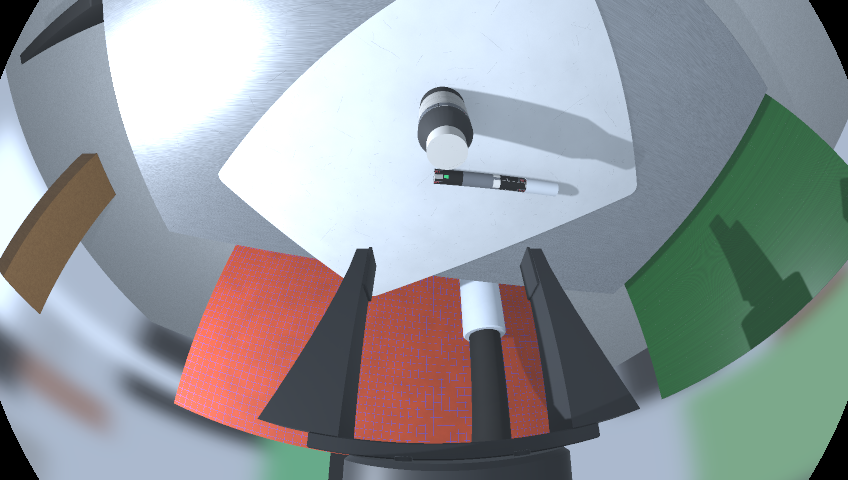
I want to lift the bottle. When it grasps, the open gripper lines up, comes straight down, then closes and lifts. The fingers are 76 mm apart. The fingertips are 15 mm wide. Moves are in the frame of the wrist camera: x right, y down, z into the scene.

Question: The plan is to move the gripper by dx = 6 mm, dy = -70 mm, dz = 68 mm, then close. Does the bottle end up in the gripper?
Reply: No.
